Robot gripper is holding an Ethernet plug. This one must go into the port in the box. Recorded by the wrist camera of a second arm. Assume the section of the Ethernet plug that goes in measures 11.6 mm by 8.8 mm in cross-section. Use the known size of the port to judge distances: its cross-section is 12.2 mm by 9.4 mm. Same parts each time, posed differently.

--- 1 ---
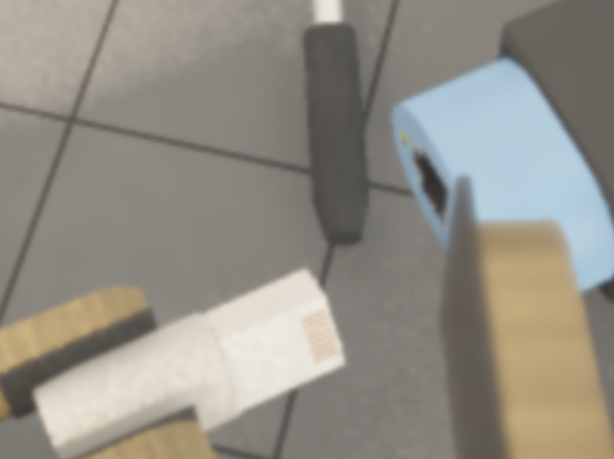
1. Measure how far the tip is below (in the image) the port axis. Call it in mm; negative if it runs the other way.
9.7
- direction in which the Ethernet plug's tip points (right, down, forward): [0.91, -0.37, 0.17]

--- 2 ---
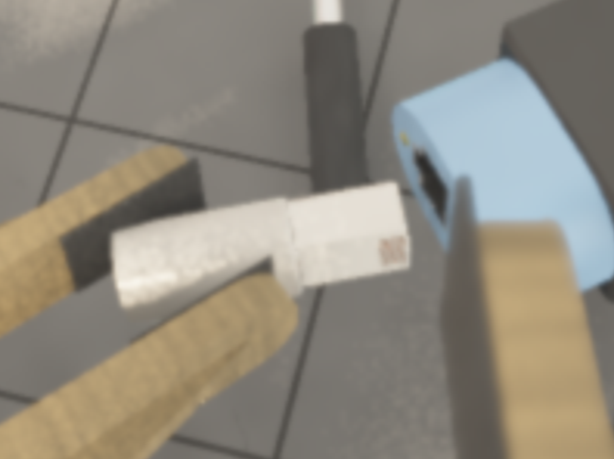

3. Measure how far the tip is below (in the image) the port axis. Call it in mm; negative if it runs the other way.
3.1
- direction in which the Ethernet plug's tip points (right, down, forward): [0.98, -0.19, -0.03]

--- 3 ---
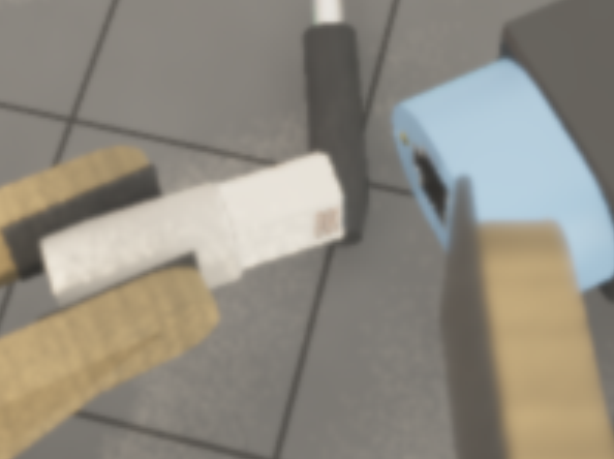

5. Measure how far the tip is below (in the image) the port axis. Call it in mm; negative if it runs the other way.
-4.4
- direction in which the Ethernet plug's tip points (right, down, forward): [0.95, -0.28, 0.11]

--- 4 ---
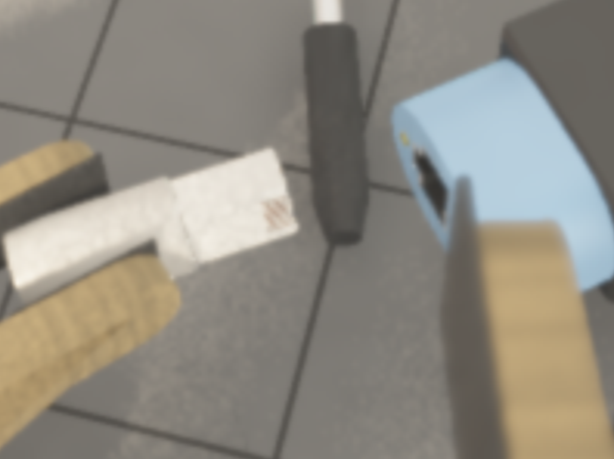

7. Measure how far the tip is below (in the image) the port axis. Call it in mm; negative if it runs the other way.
-8.0
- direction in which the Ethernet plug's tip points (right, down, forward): [0.95, -0.30, 0.05]

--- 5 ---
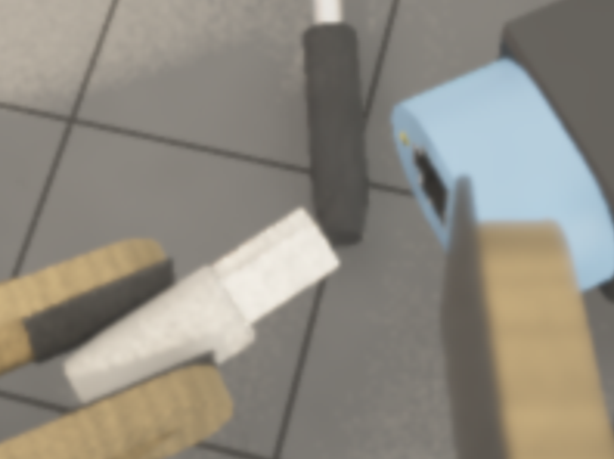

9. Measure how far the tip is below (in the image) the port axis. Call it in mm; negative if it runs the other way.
0.7
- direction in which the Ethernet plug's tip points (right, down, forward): [0.84, -0.53, 0.07]

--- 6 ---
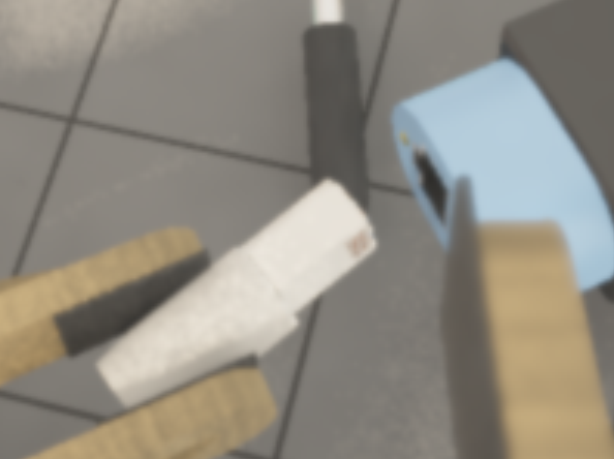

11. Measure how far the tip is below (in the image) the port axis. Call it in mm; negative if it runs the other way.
-0.9
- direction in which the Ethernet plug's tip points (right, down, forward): [0.79, -0.60, 0.14]

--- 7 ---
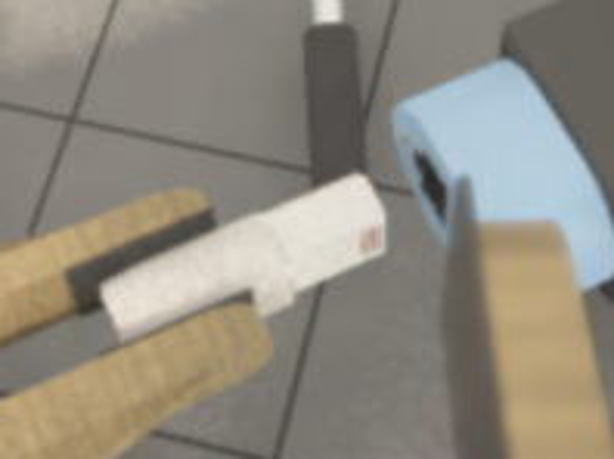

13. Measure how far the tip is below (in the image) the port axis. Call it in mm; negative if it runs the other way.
0.0
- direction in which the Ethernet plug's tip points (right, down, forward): [0.91, -0.37, 0.17]

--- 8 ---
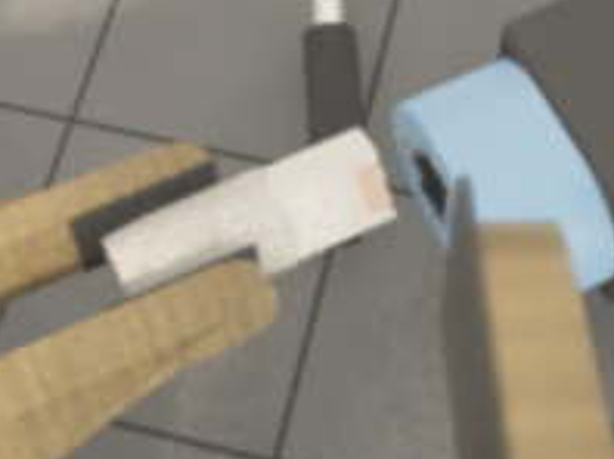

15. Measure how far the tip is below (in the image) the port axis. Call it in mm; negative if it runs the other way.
-5.2
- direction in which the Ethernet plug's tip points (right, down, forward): [0.91, -0.37, 0.17]
